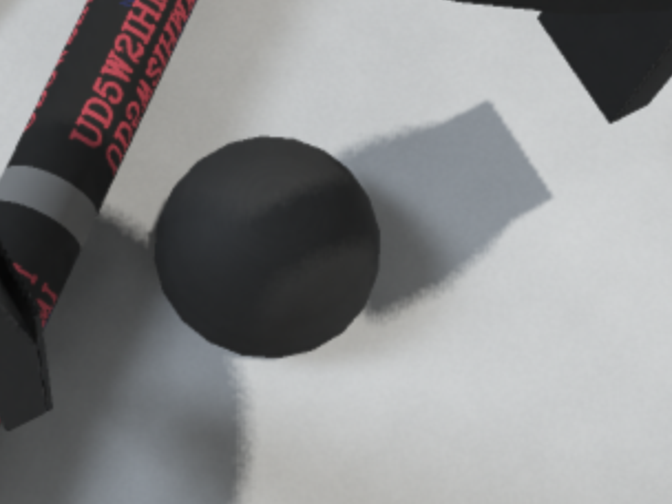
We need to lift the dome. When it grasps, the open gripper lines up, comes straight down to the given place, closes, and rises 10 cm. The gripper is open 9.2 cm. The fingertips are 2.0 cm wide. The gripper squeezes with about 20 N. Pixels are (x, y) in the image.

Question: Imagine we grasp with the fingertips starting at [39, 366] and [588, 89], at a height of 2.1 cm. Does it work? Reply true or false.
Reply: false
